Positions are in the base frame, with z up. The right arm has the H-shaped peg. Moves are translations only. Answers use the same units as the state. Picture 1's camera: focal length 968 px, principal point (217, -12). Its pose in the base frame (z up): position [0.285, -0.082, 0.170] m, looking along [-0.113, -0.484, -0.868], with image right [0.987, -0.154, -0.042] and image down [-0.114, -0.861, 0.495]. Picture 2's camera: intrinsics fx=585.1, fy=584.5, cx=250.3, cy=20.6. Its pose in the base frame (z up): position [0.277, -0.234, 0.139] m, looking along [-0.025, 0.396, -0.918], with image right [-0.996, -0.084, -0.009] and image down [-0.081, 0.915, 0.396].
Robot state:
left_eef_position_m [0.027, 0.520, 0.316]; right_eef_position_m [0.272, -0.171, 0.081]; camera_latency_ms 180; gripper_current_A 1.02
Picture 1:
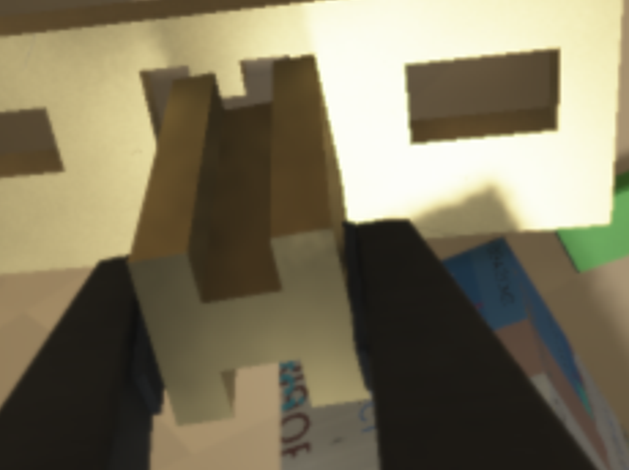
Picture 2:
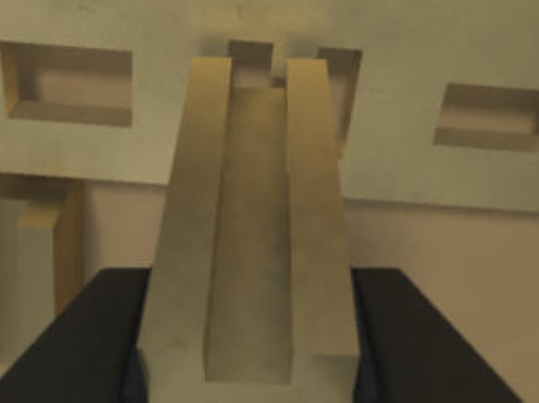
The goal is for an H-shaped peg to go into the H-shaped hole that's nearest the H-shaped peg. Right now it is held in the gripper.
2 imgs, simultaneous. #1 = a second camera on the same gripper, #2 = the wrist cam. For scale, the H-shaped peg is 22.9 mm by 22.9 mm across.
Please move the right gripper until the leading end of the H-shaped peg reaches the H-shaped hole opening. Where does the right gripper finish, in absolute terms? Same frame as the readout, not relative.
[0.266, -0.171, 0.078]
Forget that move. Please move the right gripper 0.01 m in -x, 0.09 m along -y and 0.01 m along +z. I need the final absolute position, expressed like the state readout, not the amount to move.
[0.262, -0.261, 0.091]
